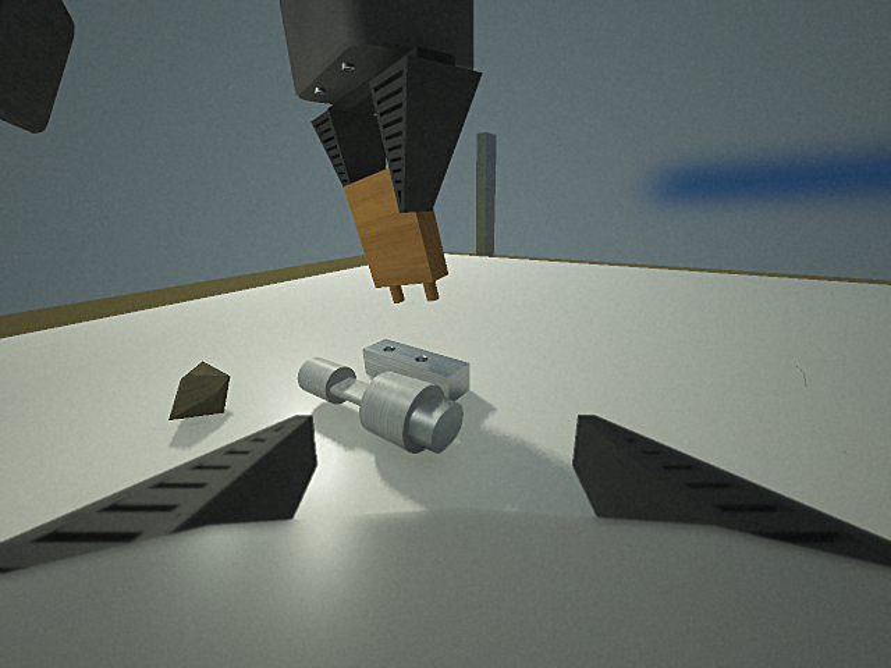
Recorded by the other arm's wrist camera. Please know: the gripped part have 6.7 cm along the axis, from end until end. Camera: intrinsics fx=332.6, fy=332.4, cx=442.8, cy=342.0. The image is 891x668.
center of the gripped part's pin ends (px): (415, 300)
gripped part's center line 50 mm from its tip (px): (390, 210)
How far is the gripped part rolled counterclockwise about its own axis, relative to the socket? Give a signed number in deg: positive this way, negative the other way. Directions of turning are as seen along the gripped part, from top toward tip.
2
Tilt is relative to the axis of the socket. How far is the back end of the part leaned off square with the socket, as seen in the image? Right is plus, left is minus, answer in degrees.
-11°
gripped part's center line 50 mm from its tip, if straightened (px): (409, 207)
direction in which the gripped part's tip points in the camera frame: [0.23, 0.91, 0.35]
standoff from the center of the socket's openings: 31 mm
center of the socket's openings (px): (405, 353)
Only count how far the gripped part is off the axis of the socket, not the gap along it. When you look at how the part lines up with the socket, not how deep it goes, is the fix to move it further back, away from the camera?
No
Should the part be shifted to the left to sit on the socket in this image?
Yes
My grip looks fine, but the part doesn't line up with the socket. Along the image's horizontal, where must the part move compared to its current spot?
To the left of it.
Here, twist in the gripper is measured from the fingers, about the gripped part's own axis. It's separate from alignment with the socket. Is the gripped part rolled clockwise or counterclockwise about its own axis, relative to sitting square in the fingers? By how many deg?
counterclockwise, 19°
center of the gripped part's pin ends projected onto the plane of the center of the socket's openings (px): (419, 350)
